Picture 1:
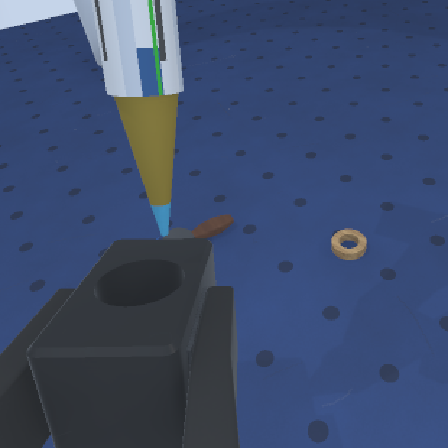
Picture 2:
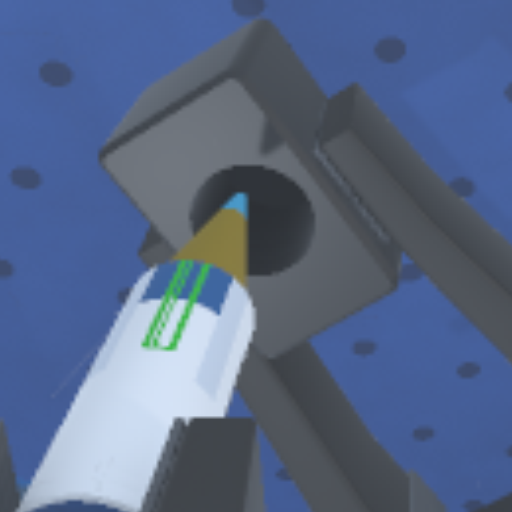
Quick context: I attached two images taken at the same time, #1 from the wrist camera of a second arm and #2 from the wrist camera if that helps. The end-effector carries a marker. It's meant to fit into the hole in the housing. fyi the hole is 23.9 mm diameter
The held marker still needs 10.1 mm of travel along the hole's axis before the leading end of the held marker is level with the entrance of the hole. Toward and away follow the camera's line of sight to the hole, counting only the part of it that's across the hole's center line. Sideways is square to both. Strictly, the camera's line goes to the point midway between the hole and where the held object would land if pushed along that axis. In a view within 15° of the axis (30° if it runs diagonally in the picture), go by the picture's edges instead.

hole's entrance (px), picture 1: [140, 280]
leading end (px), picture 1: [164, 234]
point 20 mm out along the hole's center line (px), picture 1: [130, 215]
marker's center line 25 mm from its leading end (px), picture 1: [153, 150]
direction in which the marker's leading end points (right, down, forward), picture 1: [0.00, 0.93, 0.38]
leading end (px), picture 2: [240, 196]
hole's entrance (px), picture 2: [252, 221]
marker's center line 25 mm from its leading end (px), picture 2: [212, 264]
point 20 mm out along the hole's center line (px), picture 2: [233, 273]
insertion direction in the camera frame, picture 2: [-0.02, -0.42, 0.91]
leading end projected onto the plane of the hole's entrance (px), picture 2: [250, 173]
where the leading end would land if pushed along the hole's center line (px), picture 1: [168, 265]
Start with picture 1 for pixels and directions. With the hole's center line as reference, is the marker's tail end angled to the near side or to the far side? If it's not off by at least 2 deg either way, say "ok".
ok
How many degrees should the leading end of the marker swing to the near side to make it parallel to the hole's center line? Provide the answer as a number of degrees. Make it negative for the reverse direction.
0
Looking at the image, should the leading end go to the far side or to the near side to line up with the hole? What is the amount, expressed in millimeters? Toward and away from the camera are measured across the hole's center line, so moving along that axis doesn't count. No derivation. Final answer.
6 mm to the near side
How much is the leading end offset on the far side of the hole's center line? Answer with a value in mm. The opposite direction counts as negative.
6
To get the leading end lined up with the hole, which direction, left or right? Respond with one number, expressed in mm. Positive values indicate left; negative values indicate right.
8
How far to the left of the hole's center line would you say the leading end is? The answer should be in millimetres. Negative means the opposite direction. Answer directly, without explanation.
-8
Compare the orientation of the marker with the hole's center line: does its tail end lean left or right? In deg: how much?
0 deg
